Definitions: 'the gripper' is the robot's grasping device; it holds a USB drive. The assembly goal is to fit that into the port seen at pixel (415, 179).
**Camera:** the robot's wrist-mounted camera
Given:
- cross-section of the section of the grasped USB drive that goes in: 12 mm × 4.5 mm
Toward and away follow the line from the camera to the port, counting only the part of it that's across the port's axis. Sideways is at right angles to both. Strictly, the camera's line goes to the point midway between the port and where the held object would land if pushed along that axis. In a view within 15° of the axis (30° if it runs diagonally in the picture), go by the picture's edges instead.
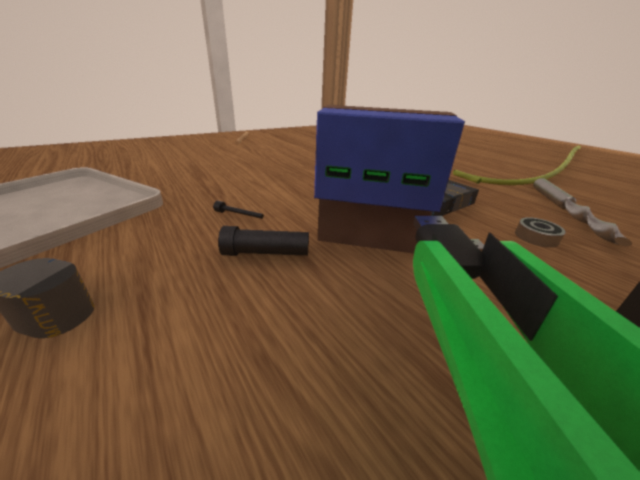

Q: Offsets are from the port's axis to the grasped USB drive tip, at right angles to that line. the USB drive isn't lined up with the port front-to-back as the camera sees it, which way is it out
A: back, away from the camera
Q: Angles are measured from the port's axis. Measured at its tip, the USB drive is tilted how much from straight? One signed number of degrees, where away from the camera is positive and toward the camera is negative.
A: -6°
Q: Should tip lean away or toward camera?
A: away
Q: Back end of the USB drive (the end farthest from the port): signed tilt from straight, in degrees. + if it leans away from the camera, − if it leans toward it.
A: 6°
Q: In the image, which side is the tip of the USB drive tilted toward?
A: Left
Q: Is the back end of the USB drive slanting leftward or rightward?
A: It slants rightward.
